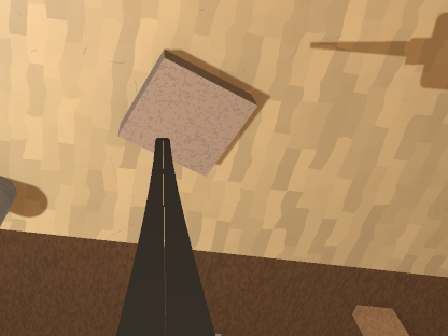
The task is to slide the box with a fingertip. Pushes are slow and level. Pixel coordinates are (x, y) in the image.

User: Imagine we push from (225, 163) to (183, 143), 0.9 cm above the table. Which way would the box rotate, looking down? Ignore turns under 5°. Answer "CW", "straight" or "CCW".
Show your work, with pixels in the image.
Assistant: In the image, it goes mostly left.
The center of mass is at (185, 114).
The push's line passes below the center of mass.
Pushing left, below the center of mass, turns it clockwise.
Answer: CW
